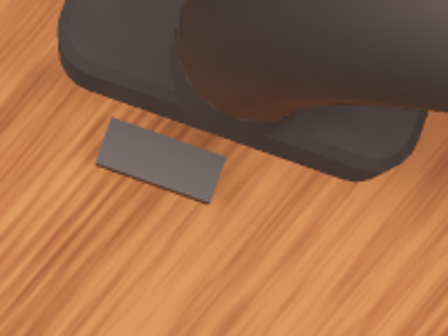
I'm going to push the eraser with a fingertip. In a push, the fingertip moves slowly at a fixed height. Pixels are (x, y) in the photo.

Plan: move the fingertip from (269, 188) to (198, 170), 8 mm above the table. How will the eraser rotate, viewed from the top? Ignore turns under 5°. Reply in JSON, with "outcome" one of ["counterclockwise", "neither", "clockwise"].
{"outcome": "neither"}

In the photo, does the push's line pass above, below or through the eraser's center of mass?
Through it

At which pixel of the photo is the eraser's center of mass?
(160, 161)

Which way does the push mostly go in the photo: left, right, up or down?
left
